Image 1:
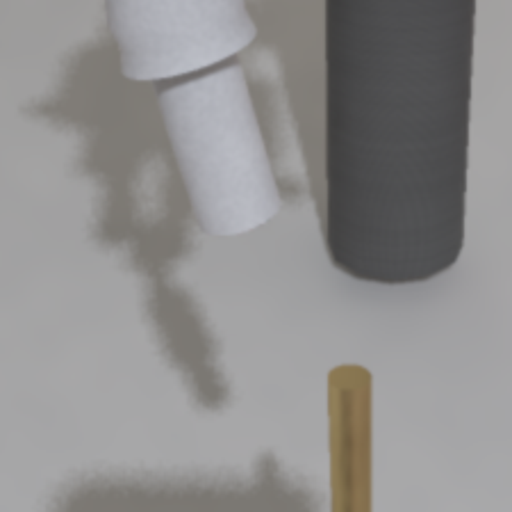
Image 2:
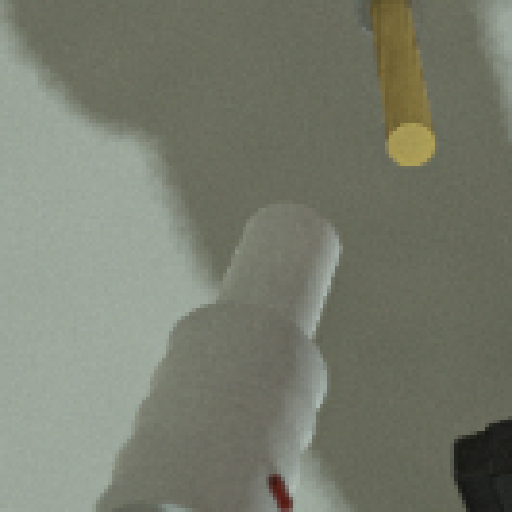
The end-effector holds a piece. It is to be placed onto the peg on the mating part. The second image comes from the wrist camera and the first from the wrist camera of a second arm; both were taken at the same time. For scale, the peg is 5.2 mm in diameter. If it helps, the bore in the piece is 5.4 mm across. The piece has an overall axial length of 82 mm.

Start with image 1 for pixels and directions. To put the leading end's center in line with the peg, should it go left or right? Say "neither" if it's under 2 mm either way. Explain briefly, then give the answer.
Leading end at (240, 216), peg at (349, 376)
Gap along the axis ≈ 18.5 mm
Pushed straight on, it lands at (248, 356)
Its miss has a component of 99.5 px left
Scale that way ≈ 8.54 px/mm
Offset = 99.5 / 8.54 = 11.7 mm
Final answer: right
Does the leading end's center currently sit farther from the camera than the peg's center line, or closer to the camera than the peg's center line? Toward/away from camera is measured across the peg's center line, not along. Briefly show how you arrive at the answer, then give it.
Image 1: leading end at (240, 216), peg at (349, 376)
Image 2: leading end at (292, 241), peg at (411, 145)
Let g be the gap along the axis, d the offset away from image 1's camera, and s the offset to the right in image 1
s ≈ -11.7 mm
In image 1 it looks 17.8 mm out along the axis: 0.82 g + 0.57 d + 0.03 s = 17.8
In image 2 it looks 7.6 mm out along the axis: 0.45 g - 0.84 d - 0.31 s = 7.6
Solving: g = 18.5 mm, d = 5.2 mm
Final answer: farther
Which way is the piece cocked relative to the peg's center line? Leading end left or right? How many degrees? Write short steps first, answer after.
Leading end at (240, 216)
20 mm back along its center line: (188, 49)
If it were straight, that would be at (232, 44)
The difference has a component of 44.2 px left
At about 9.59 px/mm, that's 44.2 / 9.59 = 4.6 mm
Its back end leans asin(4.6 / 20) = 13° that way, so its leading end points right
Final answer: 13° right
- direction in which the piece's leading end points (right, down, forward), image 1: [0.19, 0.81, 0.55]
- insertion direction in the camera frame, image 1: [-0.04, 0.83, 0.55]
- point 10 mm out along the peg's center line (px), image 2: (418, 188)
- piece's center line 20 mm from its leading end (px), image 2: (245, 368)
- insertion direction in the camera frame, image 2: [0.12, -0.45, 0.88]
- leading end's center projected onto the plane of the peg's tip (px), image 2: (291, 156)
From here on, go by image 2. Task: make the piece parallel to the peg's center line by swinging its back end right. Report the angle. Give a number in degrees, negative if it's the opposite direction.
+13
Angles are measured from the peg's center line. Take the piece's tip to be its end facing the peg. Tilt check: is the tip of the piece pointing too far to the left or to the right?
right
